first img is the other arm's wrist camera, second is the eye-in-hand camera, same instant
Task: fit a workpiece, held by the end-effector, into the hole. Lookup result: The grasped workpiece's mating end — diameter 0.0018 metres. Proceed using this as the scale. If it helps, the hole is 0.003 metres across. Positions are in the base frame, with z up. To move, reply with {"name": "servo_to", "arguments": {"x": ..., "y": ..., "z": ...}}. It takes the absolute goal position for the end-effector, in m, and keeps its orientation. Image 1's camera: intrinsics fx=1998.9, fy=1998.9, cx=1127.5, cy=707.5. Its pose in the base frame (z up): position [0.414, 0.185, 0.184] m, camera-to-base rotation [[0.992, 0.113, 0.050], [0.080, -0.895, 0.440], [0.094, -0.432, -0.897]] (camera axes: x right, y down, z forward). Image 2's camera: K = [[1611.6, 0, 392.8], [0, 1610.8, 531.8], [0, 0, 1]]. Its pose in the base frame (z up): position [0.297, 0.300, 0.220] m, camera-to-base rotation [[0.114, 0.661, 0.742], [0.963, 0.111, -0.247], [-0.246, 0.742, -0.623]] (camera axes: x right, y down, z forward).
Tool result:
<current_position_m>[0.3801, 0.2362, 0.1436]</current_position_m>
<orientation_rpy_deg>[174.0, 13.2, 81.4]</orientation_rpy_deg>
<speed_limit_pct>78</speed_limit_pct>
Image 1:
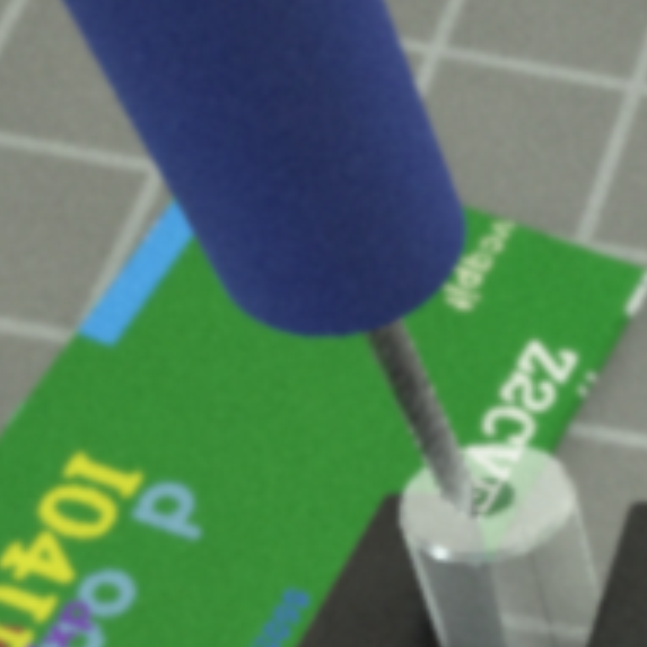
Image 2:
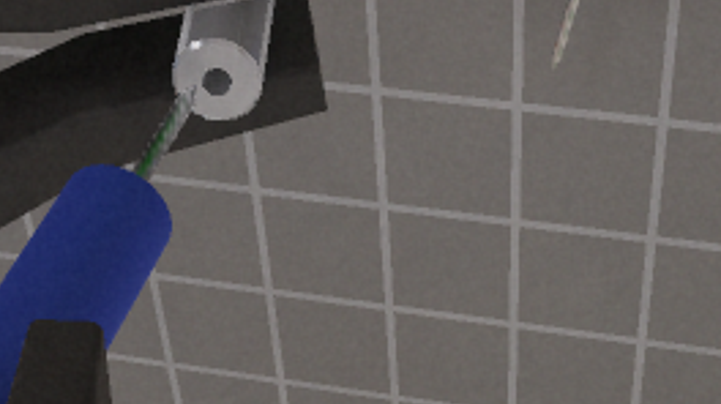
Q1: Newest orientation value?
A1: [174.0, 13.2, 81.4]
